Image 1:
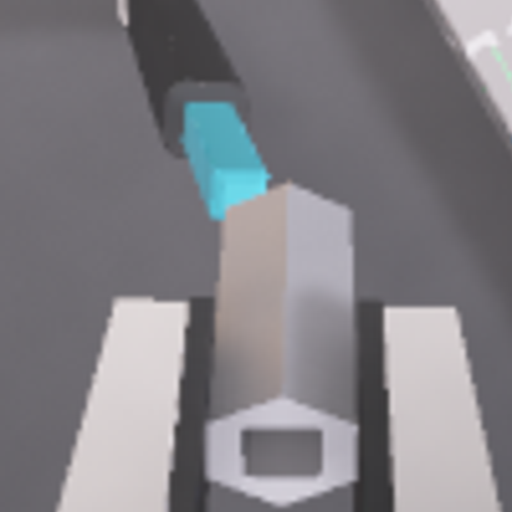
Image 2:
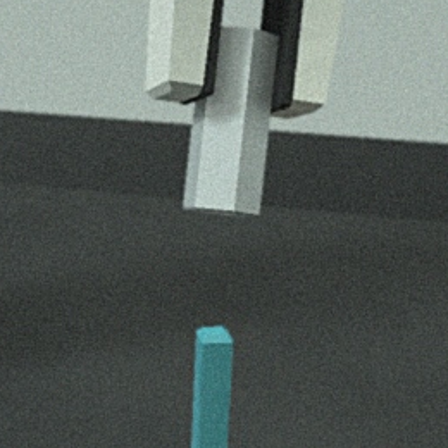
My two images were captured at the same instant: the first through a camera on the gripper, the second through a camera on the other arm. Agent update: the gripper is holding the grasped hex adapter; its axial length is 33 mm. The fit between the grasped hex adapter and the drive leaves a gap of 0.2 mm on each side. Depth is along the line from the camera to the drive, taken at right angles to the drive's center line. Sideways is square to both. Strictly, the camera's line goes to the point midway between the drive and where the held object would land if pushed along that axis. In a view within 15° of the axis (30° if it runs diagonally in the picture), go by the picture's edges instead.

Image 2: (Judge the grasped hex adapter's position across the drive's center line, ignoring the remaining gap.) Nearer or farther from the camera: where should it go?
farther
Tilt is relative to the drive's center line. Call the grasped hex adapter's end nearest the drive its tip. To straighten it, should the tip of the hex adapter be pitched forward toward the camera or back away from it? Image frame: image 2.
The tip should be pitched back away from the camera.
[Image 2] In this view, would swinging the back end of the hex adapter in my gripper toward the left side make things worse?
No
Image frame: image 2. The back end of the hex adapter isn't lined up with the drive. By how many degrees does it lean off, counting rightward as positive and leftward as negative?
+3.5°
